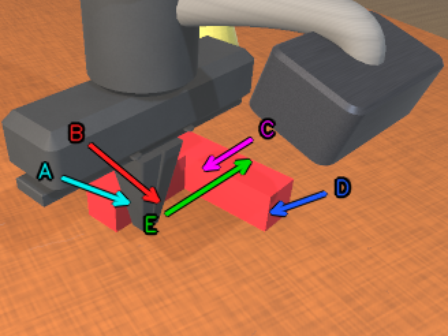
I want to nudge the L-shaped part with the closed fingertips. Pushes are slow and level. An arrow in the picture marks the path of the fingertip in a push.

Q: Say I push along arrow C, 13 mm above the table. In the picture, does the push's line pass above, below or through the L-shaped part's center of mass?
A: Through it

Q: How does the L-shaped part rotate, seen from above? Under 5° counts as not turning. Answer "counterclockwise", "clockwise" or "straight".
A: straight
